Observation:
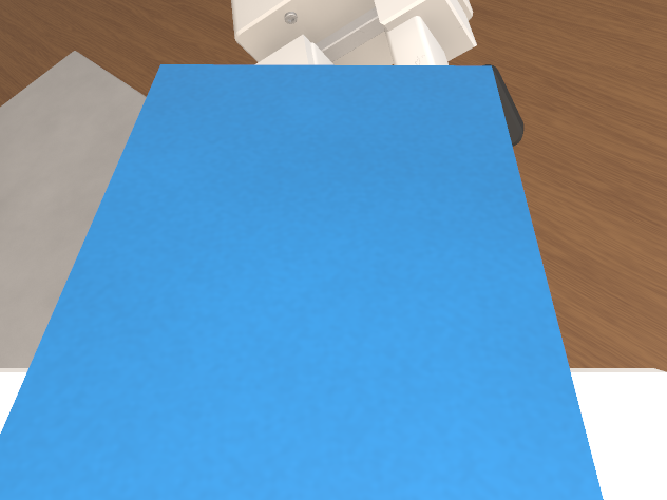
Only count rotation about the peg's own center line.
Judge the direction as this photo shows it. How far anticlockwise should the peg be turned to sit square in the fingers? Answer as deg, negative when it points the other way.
-1

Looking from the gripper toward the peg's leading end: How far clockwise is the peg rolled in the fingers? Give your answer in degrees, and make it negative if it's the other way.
-1

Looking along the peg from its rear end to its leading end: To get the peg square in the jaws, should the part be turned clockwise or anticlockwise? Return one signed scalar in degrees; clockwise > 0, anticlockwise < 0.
1
